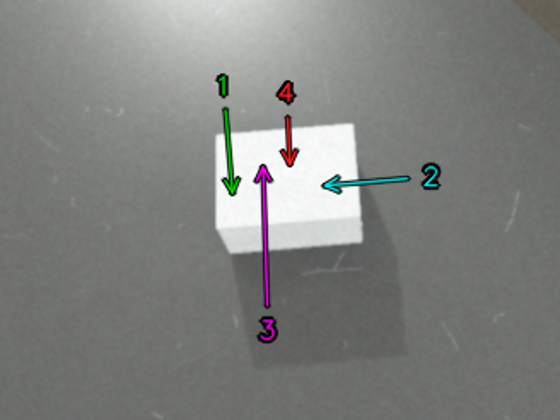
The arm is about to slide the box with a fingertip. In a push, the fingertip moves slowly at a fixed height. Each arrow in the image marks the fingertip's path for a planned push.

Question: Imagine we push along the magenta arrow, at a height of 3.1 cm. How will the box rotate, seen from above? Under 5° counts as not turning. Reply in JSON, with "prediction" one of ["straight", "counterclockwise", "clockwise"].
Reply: {"prediction": "clockwise"}
